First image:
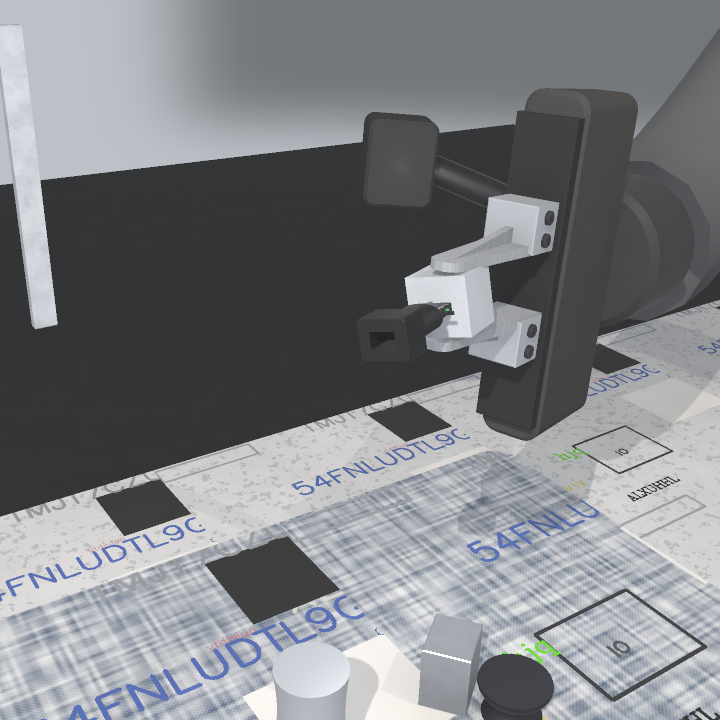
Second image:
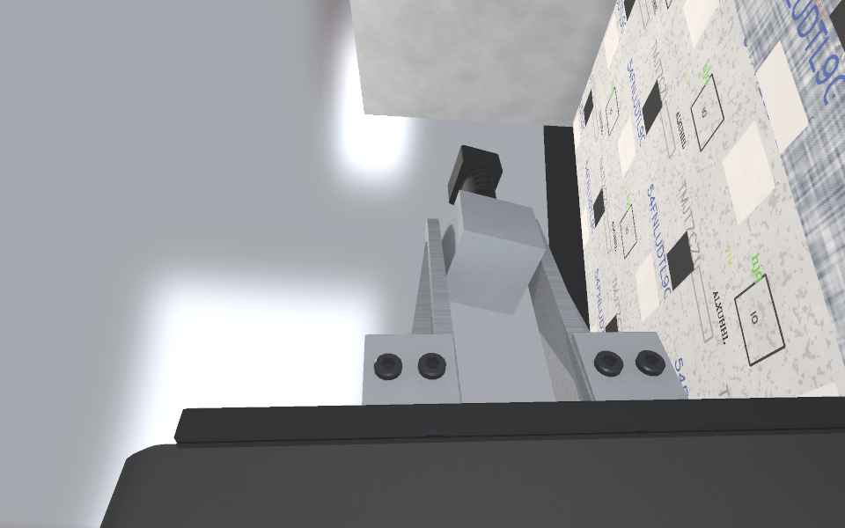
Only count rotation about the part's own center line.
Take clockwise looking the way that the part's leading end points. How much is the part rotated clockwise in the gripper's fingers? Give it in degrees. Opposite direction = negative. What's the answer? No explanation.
13
